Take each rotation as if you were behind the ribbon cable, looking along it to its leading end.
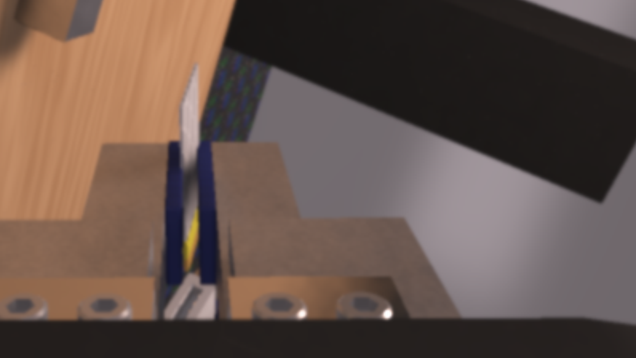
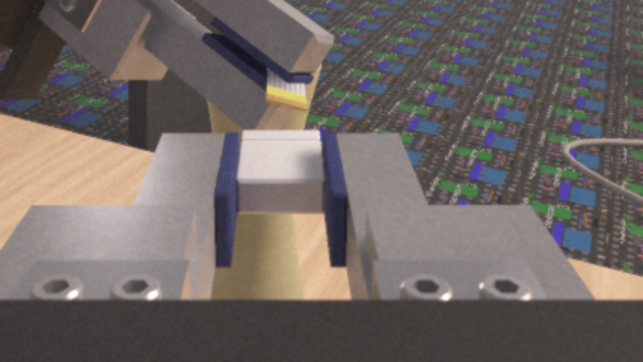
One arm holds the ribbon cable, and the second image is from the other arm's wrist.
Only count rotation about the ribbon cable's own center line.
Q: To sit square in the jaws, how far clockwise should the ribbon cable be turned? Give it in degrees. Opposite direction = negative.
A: -15

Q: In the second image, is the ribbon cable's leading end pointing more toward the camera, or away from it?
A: toward

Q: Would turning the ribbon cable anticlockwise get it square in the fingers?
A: yes
